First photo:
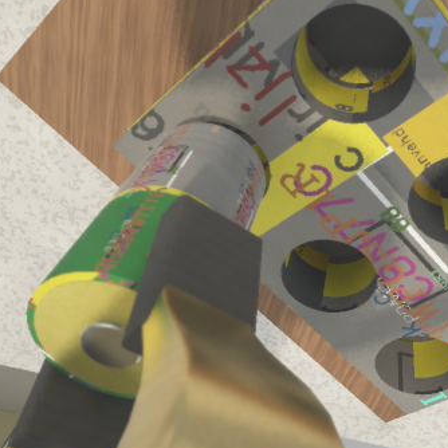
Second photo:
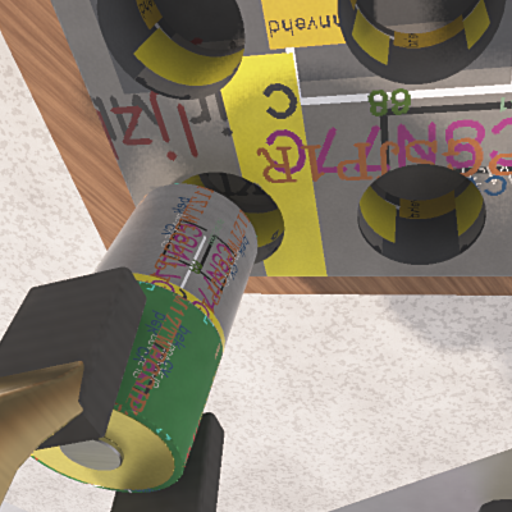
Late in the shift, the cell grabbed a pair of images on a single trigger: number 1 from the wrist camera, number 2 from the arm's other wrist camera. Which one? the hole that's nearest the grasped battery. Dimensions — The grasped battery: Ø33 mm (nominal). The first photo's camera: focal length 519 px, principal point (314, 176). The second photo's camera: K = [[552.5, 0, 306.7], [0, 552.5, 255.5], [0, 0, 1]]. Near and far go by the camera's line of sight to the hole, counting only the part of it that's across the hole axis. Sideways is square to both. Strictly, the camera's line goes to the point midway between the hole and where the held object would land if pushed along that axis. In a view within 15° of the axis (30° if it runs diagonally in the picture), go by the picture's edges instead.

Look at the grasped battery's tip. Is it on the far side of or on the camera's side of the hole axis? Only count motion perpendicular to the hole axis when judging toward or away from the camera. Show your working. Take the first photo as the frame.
The first photo: tip at (208, 174), hole at (218, 170)
The second photo: tip at (195, 236), hole at (226, 222)
Let g be the gap along the axis, d the offset away from the first photo's camera, and s the offset to the right in the first photo
s ≈ -1.7 mm
In the first photo it looks 2.4 mm out along the axis: 0.58 g + 0.81 d + 0.01 s = 2.4
In the second photo it looks -5.9 mm across the axis (right is positive): 0.76 d + 0.65 s = -5.9
Solving: g = 13.0 mm, d = -6.3 mm
=> Camera's side

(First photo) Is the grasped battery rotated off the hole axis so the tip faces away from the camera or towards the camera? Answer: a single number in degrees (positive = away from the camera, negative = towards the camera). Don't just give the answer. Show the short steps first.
If it were straight, the grasped battery would be seen about 37° from end-on
It's seen about 35° from end-on
Its tail end leans 37 - 35 = 2° towards the camera, so its tip points away from the camera
=> 2
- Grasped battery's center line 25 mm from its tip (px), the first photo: (179, 226)
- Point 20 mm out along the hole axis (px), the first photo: (197, 206)
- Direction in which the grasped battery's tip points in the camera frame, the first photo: [0.12, -0.51, 0.85]
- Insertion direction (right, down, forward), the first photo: [0.13, -0.52, 0.84]
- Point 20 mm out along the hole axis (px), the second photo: (207, 269)
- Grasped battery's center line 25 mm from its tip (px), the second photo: (162, 304)
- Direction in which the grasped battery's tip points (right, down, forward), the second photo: [0.15, -0.64, 0.75]
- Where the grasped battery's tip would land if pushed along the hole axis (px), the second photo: (209, 206)
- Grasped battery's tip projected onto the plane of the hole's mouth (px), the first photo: (221, 152)

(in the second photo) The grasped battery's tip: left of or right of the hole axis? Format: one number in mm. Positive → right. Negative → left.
-6.0

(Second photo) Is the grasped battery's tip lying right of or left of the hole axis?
Left

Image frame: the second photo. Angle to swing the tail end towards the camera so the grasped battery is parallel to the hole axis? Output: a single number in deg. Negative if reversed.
-1
